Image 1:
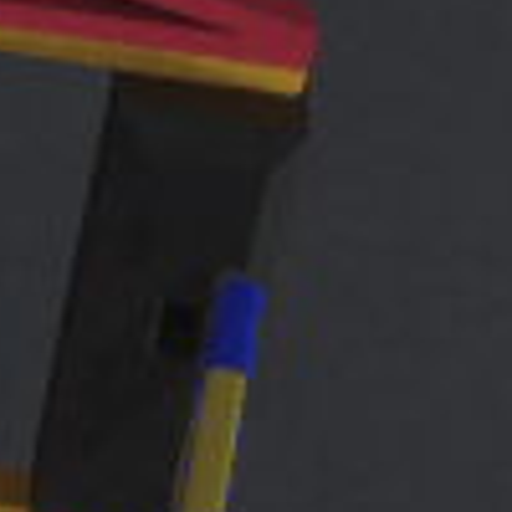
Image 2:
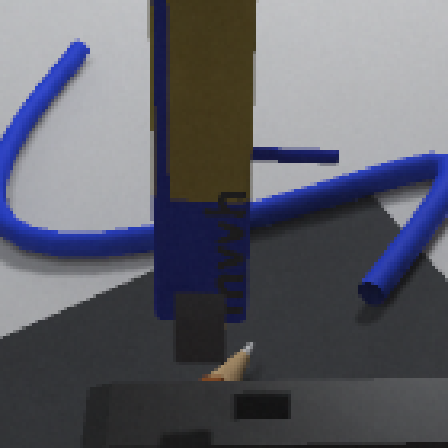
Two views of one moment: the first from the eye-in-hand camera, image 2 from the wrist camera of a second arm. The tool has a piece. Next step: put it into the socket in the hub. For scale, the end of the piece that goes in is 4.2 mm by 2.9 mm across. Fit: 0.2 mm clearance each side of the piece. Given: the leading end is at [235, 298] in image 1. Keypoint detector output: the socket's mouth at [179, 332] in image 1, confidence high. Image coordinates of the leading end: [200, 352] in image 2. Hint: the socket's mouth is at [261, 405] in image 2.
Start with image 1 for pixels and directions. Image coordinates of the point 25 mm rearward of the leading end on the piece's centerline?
[201, 487]
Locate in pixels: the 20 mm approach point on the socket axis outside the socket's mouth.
[177, 470]
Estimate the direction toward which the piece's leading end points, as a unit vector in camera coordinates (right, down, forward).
[0.14, -0.60, 0.79]
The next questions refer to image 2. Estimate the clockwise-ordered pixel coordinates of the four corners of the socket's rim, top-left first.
[235, 394], [287, 393], [288, 417], [234, 418]
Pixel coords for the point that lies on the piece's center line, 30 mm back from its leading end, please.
[202, 40]
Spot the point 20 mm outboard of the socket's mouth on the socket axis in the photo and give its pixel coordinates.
[255, 201]
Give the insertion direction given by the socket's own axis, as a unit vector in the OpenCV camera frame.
[0.02, 0.76, 0.65]
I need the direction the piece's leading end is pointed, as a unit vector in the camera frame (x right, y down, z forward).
[-0.03, 0.70, 0.71]
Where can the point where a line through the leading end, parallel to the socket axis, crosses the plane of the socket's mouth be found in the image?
[202, 385]
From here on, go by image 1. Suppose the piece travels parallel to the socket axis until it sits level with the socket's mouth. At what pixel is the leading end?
[235, 276]
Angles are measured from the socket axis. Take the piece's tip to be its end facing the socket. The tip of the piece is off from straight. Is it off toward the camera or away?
toward
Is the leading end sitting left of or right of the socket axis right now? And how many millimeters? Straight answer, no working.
right, 4 mm
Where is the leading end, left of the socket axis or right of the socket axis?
right
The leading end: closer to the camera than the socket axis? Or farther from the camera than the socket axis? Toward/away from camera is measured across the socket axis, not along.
closer
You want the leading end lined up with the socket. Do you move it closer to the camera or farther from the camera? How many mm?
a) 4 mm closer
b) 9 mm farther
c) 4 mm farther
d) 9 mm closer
c
